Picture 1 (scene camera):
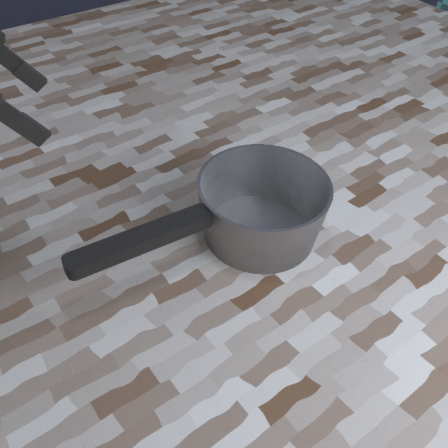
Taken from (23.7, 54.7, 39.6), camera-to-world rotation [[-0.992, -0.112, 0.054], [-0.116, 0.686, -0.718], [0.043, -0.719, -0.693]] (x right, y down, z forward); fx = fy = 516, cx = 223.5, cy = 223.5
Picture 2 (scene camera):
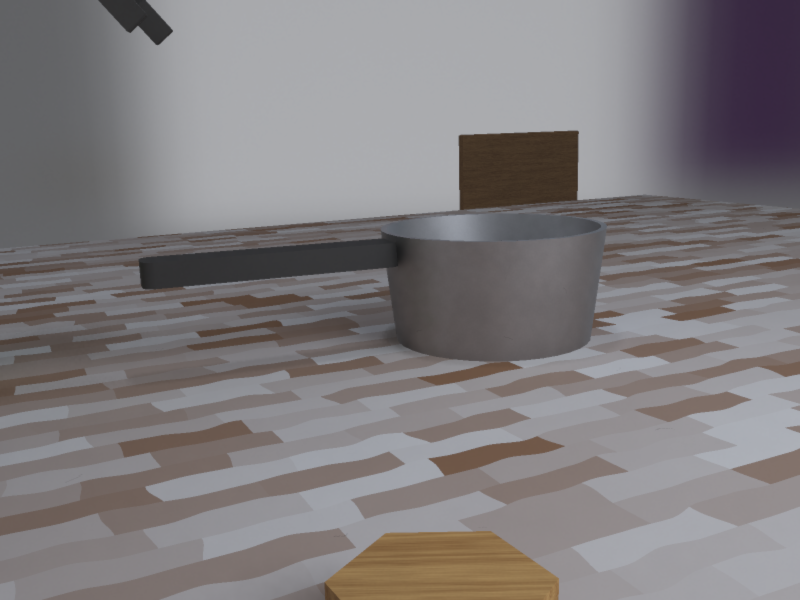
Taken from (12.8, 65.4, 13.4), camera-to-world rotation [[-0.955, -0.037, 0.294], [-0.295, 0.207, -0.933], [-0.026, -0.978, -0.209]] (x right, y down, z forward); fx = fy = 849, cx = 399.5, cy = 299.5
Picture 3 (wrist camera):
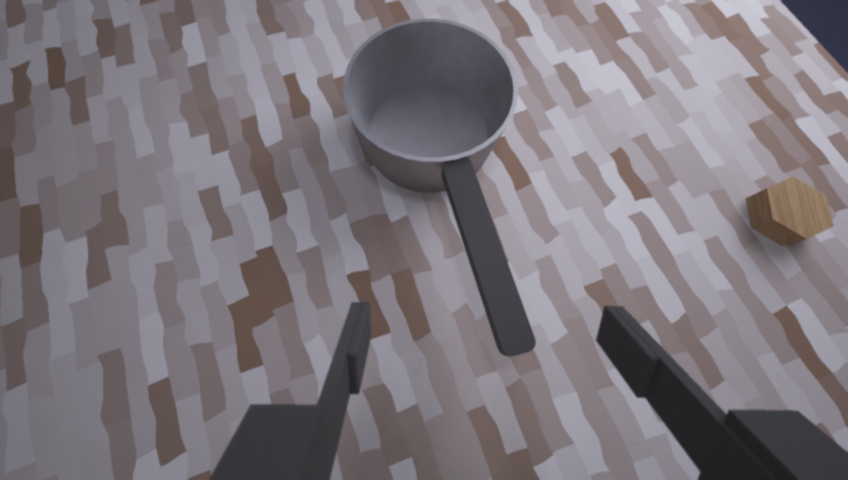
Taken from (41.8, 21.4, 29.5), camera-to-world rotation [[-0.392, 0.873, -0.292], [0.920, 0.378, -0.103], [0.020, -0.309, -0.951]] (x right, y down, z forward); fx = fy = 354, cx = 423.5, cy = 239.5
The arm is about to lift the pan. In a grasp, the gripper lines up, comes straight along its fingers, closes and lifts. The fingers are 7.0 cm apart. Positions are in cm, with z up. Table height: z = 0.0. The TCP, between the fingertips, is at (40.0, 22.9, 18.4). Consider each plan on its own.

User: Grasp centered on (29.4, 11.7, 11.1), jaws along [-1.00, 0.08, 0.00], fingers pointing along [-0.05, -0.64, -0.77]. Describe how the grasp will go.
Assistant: The fingers miss it, and close on air.

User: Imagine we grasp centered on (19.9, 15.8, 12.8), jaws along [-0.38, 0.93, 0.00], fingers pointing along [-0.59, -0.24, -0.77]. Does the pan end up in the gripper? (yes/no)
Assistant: no
